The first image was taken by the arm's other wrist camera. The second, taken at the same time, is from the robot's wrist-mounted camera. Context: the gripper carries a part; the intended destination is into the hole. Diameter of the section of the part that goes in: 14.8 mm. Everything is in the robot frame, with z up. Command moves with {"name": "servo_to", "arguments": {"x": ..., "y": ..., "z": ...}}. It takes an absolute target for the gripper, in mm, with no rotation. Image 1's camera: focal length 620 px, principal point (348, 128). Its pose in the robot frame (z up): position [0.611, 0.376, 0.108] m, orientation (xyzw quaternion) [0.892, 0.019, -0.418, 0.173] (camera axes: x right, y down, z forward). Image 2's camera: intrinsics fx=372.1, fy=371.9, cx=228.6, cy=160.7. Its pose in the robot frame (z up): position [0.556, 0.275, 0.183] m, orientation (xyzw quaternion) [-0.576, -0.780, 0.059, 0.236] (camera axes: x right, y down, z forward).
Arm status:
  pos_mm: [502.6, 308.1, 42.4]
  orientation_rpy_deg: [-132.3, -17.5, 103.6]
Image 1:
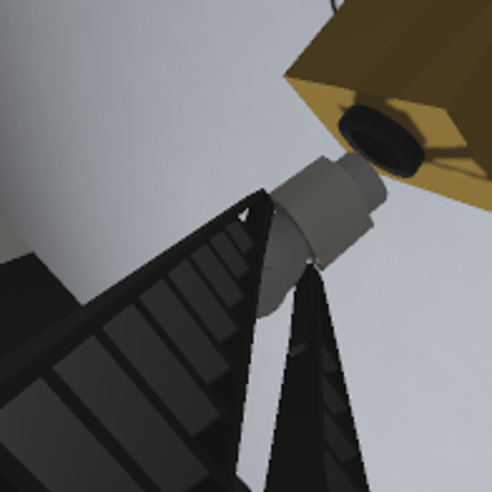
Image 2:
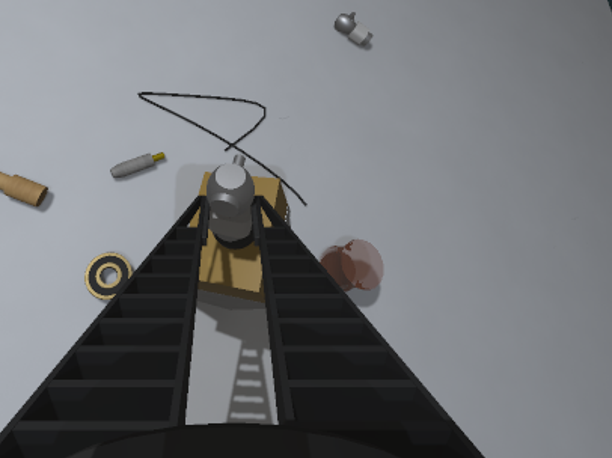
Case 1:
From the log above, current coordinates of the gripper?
[502.6, 308.1, 42.4]
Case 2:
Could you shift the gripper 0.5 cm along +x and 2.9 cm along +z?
{"name": "servo_to", "arguments": {"x": 507.6, "y": 308.1, "z": 71.4}}
